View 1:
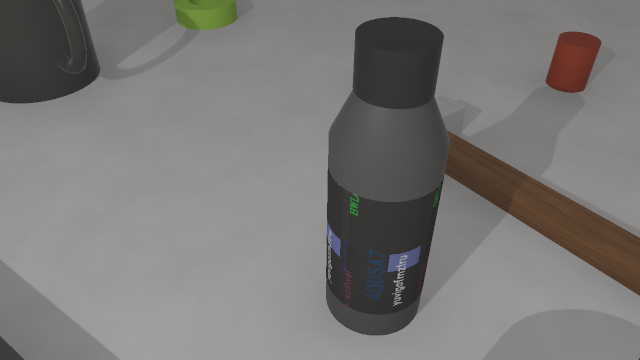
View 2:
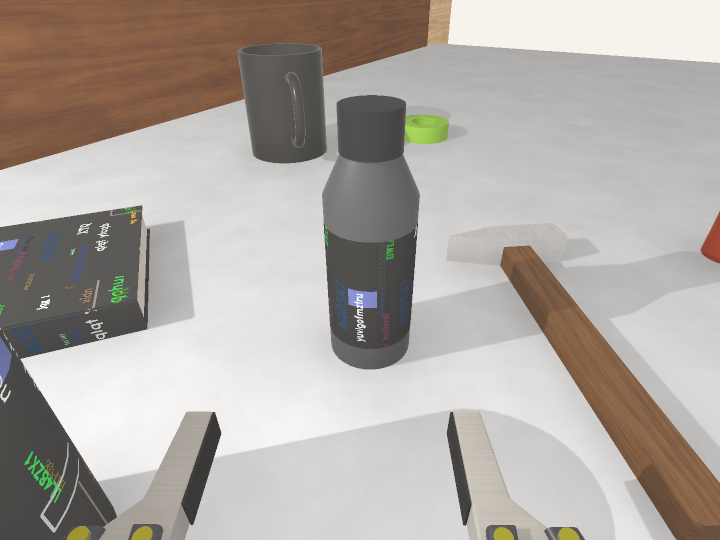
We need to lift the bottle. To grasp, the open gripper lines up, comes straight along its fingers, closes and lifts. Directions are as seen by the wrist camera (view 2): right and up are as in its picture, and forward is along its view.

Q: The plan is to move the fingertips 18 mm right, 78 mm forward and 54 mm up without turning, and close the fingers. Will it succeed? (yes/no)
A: yes
